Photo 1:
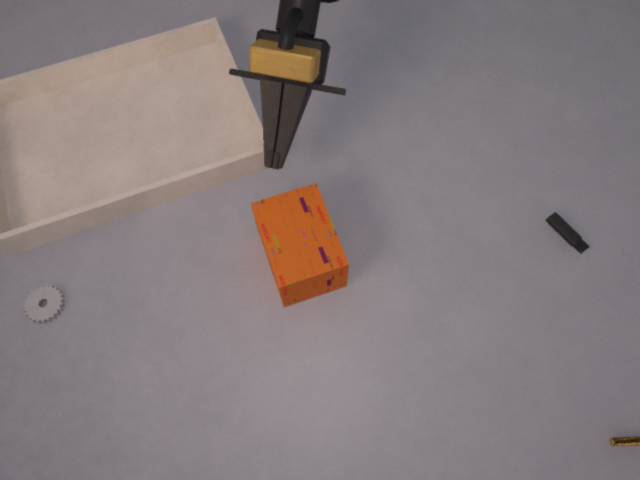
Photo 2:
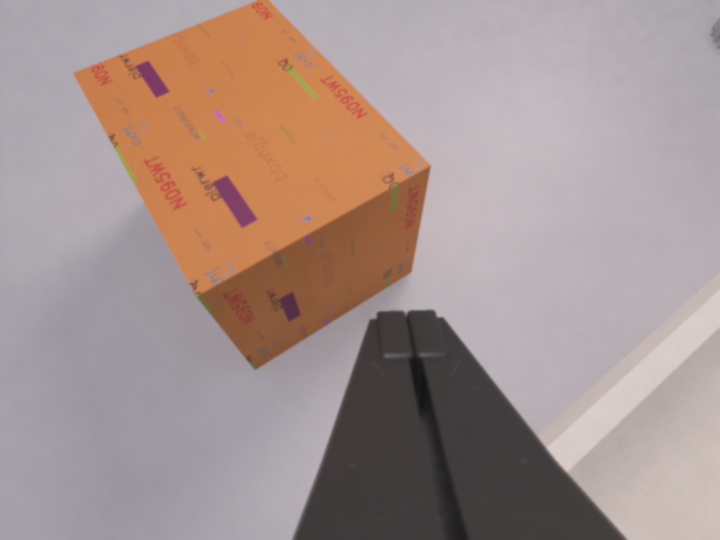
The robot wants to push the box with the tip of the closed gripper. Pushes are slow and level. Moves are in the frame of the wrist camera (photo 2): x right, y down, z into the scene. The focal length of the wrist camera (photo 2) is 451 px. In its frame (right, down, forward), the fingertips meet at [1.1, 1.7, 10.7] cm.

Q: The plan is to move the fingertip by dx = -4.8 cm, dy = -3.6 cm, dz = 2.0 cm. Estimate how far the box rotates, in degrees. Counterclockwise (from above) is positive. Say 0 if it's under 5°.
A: -17
